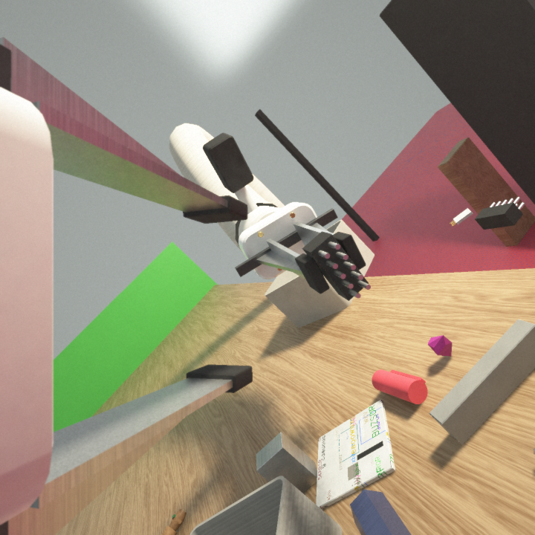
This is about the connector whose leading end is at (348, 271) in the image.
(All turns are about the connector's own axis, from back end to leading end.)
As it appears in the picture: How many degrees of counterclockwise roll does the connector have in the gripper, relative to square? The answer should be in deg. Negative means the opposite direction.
9.6
